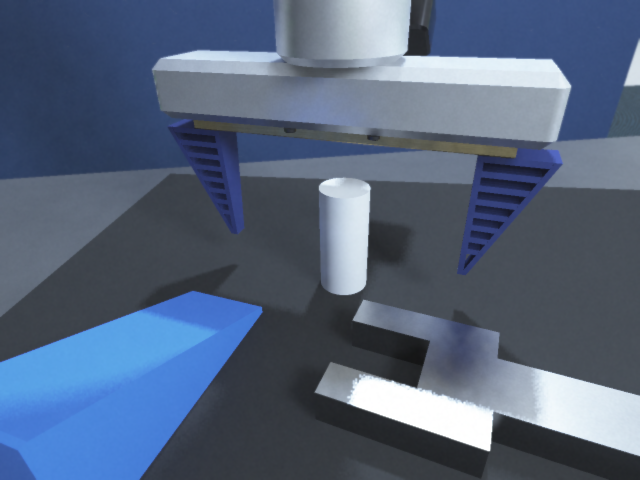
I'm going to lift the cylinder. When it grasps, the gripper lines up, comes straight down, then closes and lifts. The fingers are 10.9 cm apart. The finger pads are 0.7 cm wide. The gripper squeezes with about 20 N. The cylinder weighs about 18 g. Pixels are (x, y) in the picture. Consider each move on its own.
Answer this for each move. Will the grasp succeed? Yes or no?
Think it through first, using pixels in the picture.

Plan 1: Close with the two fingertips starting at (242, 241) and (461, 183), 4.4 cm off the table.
Way in: clear.
The fingers overlap it by 0.6 cm from their tips.
They only catch its edge, so the first finger pushes it aside.
Answer: No

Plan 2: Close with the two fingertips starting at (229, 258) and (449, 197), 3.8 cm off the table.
Way in: clear.
The fingers overlap it by 1.2 cm from their tips.
They meet a corner or a slope.
That's too steep for friction to hold.
Answer: No
